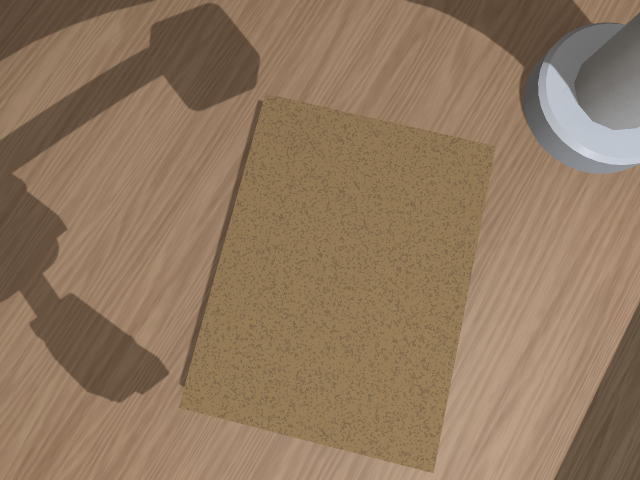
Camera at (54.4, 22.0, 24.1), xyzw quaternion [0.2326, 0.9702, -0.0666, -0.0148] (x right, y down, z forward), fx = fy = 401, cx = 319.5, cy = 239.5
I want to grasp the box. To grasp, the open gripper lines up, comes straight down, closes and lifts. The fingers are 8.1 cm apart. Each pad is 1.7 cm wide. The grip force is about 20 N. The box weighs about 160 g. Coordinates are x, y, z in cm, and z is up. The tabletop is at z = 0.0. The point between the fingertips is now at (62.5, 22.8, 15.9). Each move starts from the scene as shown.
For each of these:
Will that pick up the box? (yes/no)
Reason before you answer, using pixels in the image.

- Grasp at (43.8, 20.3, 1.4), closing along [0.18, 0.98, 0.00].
Open fingertips: (446, 122) and (493, 252)
Their height above the table: 1.4 cm
Way in: clear.
The fingers overlap it by 1.4 cm from their tips.
They meet a corner or a slope.
That's too steep for friction to hold.
Answer: no

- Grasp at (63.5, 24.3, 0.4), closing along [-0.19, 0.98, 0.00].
Open fingertips: (155, 347) and (239, 465)
Their height above the table: 0.4 cm
Way in: clear.
The fingers overlap it by 2.4 cm from their tips.
They meet a corner or a slope.
That's too steep for friction to hold.
Answer: no
